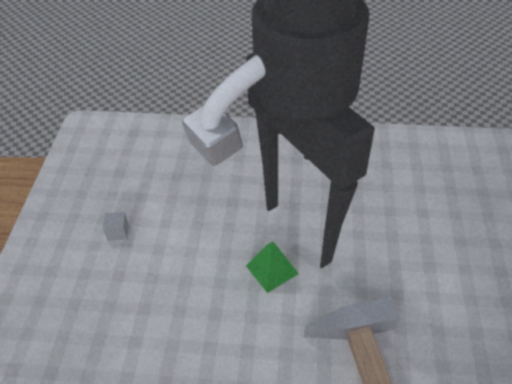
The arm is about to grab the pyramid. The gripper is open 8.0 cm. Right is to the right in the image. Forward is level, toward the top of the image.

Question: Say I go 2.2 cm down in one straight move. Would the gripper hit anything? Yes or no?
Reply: No
